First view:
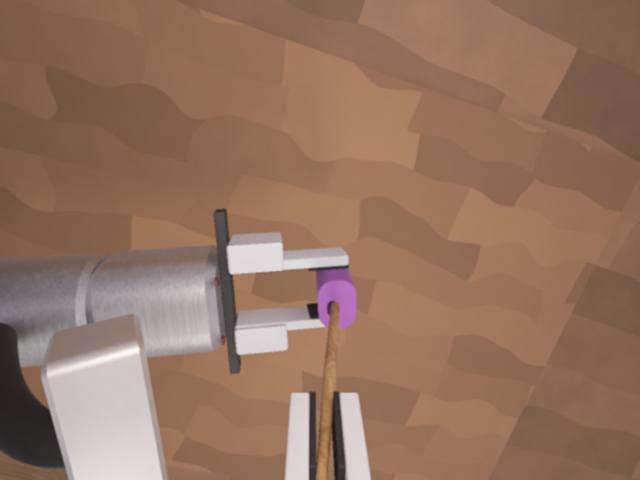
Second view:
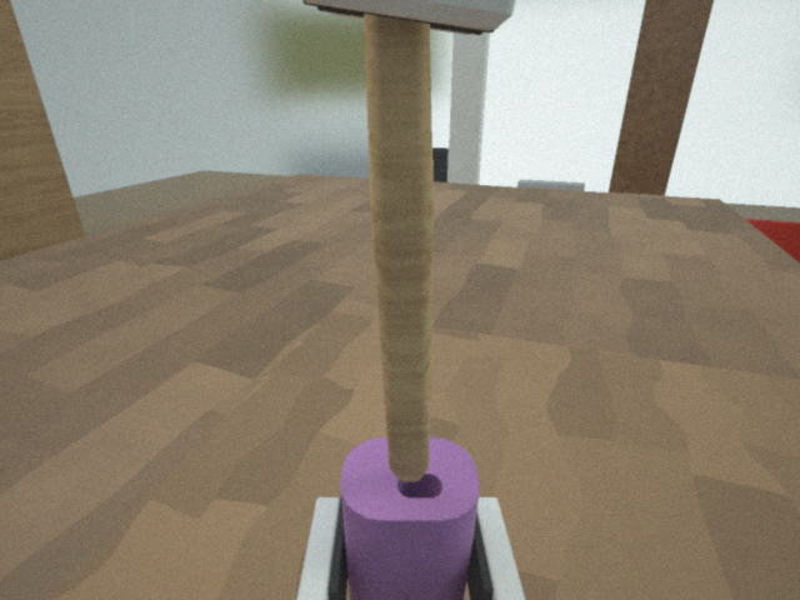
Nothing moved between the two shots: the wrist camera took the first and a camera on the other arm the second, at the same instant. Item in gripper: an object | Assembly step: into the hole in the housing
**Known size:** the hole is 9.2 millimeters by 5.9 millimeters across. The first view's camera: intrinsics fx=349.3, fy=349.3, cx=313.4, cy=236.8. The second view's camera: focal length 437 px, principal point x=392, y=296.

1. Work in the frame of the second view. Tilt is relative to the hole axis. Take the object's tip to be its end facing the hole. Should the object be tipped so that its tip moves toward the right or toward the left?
Its tip should move toward the left.
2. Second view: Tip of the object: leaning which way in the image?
Right
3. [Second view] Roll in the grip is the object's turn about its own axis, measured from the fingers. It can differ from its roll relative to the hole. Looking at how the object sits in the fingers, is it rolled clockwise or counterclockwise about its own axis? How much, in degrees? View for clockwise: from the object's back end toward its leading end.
0°
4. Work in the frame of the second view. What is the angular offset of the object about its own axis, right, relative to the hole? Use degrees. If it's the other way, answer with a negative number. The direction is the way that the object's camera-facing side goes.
-1
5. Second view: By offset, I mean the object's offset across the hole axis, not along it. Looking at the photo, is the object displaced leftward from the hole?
Yes
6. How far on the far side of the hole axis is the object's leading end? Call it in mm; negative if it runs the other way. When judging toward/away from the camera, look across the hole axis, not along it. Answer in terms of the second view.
1.5
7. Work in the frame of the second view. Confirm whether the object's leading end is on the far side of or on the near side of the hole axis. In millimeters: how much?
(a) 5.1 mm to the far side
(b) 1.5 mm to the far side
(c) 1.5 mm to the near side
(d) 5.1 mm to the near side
b
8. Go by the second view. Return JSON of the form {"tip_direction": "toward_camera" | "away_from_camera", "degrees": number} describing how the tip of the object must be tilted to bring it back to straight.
{"tip_direction": "toward_camera", "degrees": 7}
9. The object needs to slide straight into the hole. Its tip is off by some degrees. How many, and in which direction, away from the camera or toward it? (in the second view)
7 degrees, away from the camera.
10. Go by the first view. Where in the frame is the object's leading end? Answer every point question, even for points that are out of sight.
x=335, y=305
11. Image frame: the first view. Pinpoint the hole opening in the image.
x=332, y=308
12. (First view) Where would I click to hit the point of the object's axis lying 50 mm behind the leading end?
x=331, y=358
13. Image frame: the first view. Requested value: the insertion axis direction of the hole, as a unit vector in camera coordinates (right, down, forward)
[-0.02, -0.27, 0.96]
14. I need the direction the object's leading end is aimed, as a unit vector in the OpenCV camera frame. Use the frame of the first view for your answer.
[0.10, -0.23, 0.97]
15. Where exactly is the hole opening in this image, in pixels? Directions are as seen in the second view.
x=419, y=485
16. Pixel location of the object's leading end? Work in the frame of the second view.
x=409, y=475
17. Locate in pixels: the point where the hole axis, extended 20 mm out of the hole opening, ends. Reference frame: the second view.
x=423, y=411
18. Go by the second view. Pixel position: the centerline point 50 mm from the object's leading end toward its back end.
x=403, y=268
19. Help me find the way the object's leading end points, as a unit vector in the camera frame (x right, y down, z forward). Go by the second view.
[0.04, 0.82, 0.58]
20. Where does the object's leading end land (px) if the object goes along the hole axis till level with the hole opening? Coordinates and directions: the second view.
x=409, y=478
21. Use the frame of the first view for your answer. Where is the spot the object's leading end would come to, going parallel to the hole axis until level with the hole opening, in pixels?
x=335, y=305
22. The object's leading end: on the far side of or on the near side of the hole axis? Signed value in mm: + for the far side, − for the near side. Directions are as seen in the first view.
-1.9
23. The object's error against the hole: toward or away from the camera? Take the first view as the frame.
Toward
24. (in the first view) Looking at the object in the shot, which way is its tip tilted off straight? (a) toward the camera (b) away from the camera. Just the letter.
b
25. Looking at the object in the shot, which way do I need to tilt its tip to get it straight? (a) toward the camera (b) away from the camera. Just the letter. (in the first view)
a
